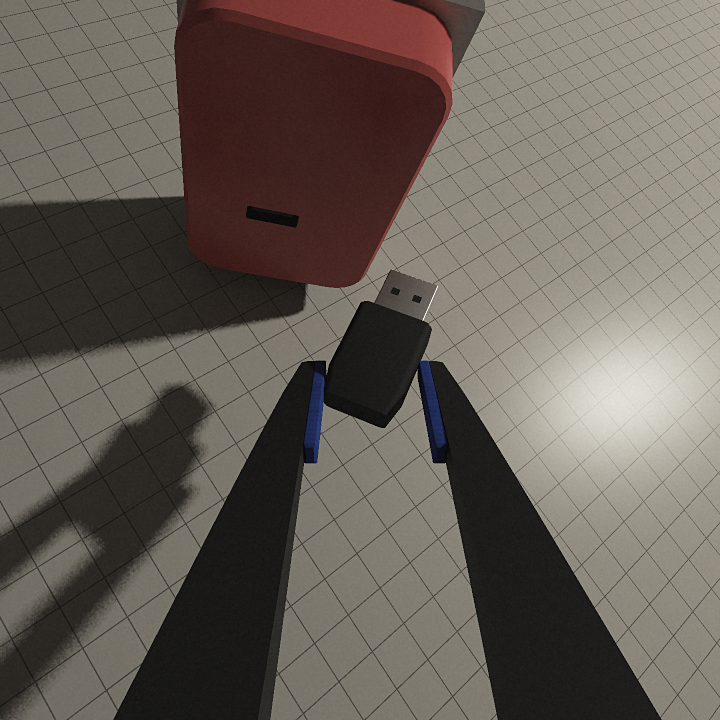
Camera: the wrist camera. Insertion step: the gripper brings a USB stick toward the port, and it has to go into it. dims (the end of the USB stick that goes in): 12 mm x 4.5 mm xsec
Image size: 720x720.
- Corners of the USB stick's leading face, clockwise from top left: [390, 268], [438, 285], [436, 296], [389, 279]

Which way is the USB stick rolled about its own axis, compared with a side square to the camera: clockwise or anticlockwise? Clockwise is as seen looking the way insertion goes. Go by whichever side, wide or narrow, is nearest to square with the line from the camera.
Anticlockwise

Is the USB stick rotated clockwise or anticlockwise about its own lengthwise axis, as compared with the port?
Anticlockwise

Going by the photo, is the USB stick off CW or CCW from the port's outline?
It's off 14° CCW.

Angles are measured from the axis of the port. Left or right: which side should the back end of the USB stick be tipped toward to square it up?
Right

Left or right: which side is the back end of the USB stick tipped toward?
Left
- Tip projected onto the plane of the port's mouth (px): [414, 227]
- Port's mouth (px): [272, 216]
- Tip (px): [413, 282]

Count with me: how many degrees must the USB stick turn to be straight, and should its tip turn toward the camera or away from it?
5 degrees, toward the camera.

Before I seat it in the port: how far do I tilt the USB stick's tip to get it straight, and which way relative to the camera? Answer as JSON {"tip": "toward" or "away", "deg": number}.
{"tip": "toward", "deg": 5}

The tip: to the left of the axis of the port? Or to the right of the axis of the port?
Right

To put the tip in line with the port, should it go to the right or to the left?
Left
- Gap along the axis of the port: 15.6 mm
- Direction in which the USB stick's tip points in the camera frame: [0.39, -0.81, 0.44]
